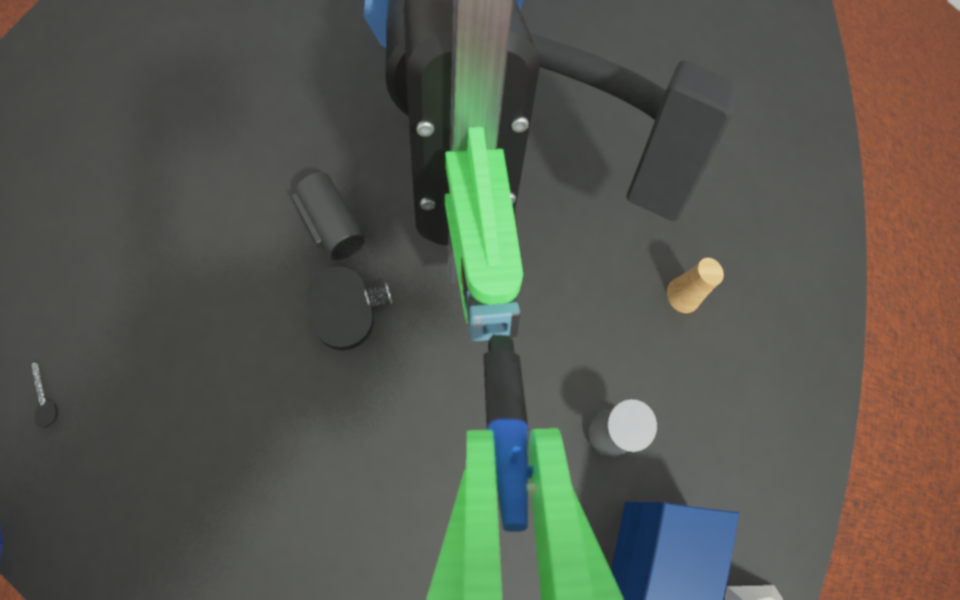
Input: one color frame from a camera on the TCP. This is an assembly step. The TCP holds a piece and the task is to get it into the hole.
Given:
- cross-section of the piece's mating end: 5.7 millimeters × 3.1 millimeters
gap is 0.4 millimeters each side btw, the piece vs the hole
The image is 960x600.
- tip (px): (500, 338)
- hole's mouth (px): (495, 328)
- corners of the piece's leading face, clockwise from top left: (492, 334), (509, 335), (507, 342), (491, 341)
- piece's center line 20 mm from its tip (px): (505, 401)
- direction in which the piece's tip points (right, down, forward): [-0.02, -0.58, 0.81]
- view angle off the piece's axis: 40.9°
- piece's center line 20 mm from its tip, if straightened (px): (515, 411)
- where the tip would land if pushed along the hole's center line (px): (495, 317)
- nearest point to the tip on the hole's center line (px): (499, 348)
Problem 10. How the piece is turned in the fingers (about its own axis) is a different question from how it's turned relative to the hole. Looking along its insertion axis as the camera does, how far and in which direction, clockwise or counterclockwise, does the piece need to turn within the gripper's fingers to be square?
It needs to turn 6.0° counterclockwise in the fingers.
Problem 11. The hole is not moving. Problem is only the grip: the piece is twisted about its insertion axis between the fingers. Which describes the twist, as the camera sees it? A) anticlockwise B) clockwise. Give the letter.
B
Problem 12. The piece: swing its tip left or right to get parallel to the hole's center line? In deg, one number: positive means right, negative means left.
-4.7
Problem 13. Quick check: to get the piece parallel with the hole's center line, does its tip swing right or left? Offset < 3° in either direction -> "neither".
left
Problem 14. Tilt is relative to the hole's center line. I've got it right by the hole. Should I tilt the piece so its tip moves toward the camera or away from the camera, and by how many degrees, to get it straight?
Tip toward the camera, 11.8°
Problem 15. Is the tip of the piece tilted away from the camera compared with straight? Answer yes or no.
yes
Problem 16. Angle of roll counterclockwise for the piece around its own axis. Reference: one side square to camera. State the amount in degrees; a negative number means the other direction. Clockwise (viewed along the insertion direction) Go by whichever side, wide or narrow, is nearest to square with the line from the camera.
-11.5
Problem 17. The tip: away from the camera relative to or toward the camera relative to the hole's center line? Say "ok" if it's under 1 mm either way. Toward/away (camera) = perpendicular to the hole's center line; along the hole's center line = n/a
toward
